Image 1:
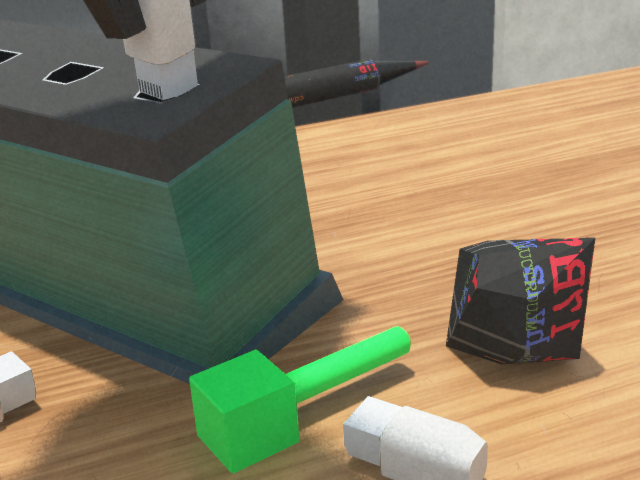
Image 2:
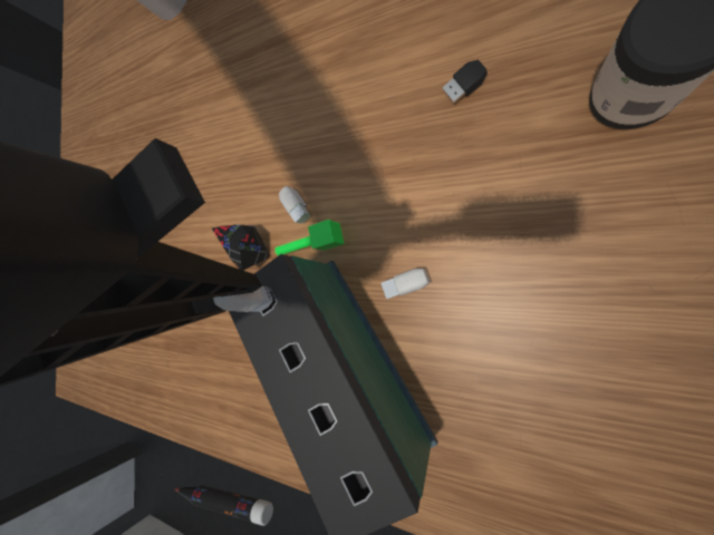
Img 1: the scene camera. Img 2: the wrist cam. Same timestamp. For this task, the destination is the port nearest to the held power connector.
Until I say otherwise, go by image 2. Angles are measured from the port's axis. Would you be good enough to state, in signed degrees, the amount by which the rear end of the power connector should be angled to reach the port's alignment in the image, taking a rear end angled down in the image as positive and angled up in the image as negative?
+5°
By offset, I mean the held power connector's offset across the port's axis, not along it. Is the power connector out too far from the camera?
Yes
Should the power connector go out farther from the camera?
No
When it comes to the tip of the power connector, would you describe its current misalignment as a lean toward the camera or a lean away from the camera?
Toward
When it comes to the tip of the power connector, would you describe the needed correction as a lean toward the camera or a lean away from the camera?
Away
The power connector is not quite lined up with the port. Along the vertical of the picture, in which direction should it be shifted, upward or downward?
Downward
